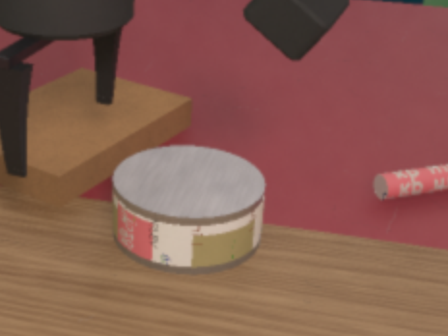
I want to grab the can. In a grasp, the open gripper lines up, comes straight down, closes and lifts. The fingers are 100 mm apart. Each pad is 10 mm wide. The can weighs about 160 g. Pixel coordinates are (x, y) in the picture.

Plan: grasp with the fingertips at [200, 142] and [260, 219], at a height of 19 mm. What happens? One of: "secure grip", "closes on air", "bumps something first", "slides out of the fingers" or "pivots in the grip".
bumps something first
